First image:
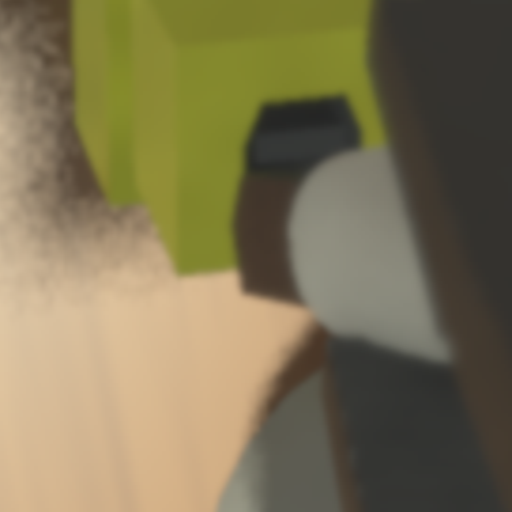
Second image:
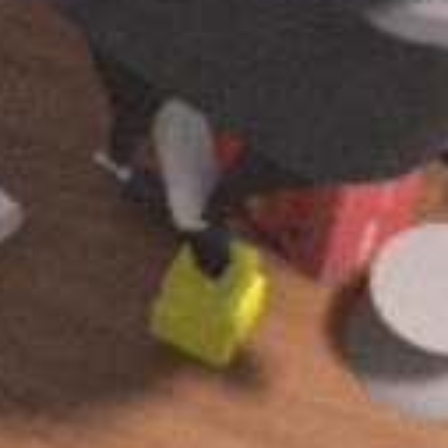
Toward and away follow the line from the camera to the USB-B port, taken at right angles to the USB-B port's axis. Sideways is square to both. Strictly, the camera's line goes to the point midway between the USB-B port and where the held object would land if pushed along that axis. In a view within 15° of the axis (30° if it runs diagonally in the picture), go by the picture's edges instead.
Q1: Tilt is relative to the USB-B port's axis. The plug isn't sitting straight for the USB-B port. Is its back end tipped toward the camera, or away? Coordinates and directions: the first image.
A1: Toward
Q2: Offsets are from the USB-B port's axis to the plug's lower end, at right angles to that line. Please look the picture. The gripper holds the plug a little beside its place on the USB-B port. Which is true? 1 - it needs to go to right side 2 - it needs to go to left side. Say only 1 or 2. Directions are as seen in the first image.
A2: 1
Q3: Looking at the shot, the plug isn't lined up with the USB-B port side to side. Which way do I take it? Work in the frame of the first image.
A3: Right
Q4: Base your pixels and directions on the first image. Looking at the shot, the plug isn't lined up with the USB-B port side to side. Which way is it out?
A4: Left
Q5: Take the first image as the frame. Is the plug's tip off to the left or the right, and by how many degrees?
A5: The left, 23.8°
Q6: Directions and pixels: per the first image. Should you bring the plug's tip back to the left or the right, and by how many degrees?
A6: The right, 23.8°
